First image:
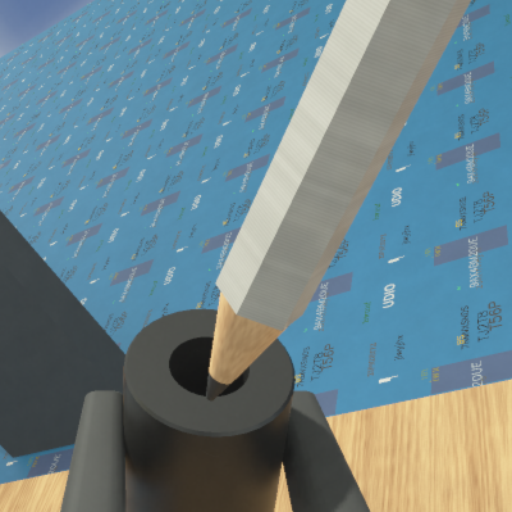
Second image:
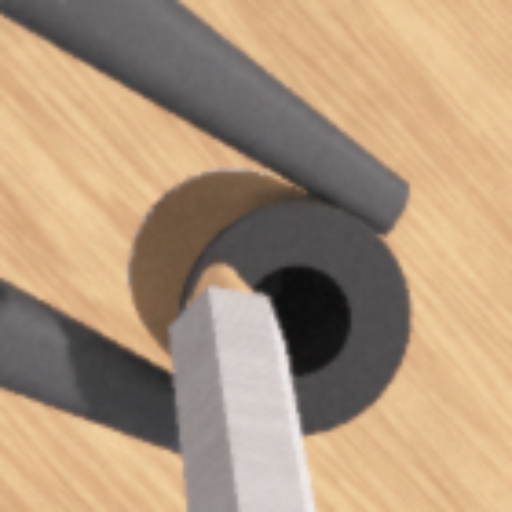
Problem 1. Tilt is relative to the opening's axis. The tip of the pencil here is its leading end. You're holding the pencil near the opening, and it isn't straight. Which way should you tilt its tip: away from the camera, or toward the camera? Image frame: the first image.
away

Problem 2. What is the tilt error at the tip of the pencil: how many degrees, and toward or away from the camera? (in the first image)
8° toward the camera

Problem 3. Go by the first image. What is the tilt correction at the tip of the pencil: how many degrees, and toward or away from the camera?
8° away from the camera

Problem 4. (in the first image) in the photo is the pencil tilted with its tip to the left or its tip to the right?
left

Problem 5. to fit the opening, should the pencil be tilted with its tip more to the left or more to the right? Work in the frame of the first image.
right

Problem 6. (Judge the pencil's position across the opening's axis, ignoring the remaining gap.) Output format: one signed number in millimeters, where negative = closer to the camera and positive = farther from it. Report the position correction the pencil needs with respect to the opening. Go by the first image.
11.5
